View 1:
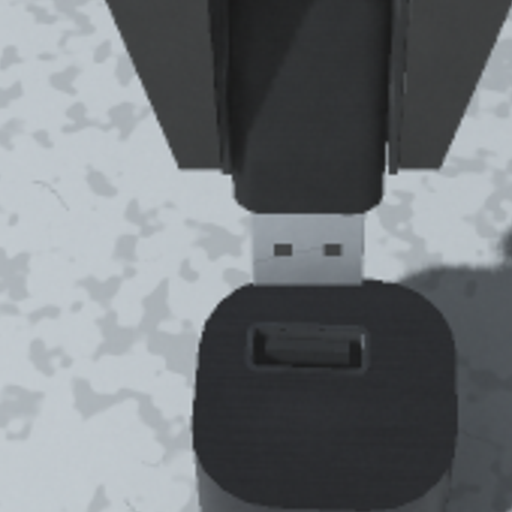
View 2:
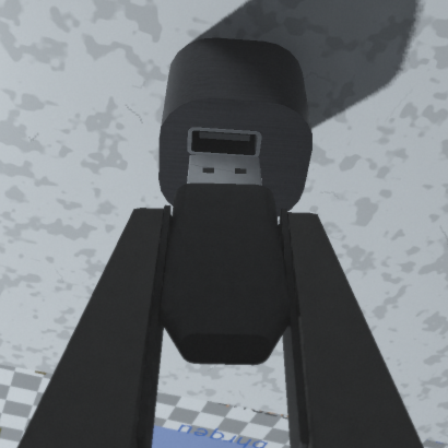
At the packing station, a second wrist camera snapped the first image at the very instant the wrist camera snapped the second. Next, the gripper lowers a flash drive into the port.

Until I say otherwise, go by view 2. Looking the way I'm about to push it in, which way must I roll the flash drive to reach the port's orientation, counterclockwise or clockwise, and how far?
Clockwise, 3°.
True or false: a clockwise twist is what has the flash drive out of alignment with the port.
False
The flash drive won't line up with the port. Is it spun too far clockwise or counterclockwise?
It's spun 3° too far counterclockwise.
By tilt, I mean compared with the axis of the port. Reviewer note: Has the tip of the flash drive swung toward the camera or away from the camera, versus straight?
The tip has swung 10° away from the camera.
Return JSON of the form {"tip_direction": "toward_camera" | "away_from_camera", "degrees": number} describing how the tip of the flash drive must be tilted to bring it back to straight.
{"tip_direction": "toward_camera", "degrees": 10}
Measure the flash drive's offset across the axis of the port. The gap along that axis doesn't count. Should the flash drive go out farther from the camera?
Yes
